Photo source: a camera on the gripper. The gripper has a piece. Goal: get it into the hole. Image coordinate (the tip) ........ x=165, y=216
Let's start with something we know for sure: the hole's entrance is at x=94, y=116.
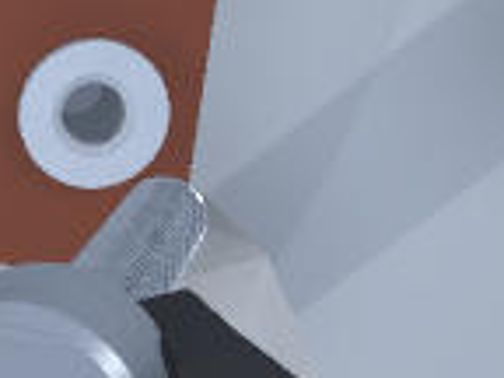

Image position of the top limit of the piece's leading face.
x=168, y=176

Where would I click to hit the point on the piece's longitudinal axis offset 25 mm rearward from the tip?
x=124, y=275

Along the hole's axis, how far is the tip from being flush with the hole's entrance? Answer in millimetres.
Unclear when looking along the axis: roughly 68 to 93 mm. A look from the side would settle it.

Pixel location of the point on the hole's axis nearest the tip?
x=166, y=218

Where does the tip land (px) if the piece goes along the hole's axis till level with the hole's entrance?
x=94, y=114

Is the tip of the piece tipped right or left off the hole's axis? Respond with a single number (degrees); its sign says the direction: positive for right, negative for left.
22

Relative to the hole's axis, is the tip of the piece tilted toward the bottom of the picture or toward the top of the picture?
Up

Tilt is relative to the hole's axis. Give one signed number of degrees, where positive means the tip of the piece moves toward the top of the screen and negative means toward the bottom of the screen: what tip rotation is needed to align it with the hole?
-2
